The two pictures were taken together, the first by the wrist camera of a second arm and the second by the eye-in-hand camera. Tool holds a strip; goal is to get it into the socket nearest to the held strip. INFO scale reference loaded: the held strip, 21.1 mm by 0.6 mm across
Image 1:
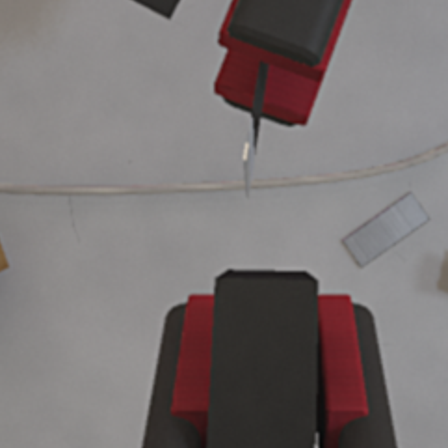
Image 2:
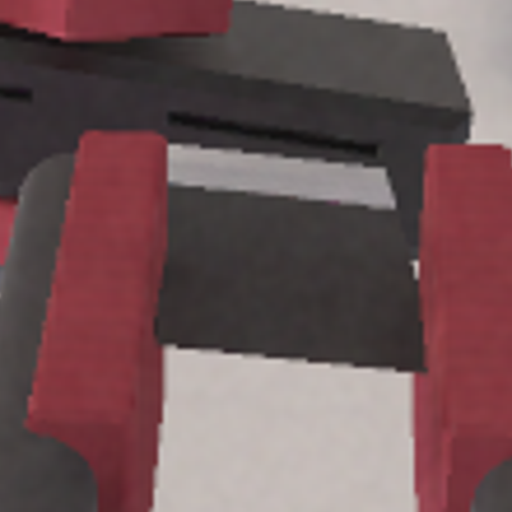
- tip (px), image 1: (246, 179)
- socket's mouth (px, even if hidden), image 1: (262, 330)
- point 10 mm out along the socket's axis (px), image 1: (263, 284)
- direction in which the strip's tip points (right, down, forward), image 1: [-0.14, 0.93, -0.34]
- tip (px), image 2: (266, 158)
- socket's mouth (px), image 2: (274, 134)
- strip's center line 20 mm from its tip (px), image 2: (280, 239)
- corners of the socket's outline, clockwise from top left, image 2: (170, 112), (380, 145), (378, 156), (168, 123)
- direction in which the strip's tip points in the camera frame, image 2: [-0.06, -0.28, 0.96]
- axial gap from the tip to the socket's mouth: 33.1 mm
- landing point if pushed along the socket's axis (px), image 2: (270, 88)
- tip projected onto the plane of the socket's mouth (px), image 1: (240, 328)
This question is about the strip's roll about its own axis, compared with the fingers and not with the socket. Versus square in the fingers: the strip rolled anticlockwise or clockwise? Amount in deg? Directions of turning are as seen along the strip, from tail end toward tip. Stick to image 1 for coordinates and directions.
clockwise, 6°
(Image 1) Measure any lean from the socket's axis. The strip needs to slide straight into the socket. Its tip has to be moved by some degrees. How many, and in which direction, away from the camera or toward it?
5 degrees, away from the camera.
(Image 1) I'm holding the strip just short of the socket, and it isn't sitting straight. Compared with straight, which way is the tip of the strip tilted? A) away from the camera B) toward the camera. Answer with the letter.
B
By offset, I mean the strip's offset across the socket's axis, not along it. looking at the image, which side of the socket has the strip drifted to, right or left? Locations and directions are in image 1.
left
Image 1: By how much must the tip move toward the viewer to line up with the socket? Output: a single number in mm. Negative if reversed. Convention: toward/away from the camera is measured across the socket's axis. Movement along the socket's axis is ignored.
-0.9
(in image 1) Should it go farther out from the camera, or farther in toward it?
Farther out from the camera, 0.9 mm.
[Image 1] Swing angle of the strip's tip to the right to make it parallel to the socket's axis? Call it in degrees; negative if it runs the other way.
6
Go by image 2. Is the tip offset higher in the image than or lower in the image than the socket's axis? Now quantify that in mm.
higher, 4.7 mm
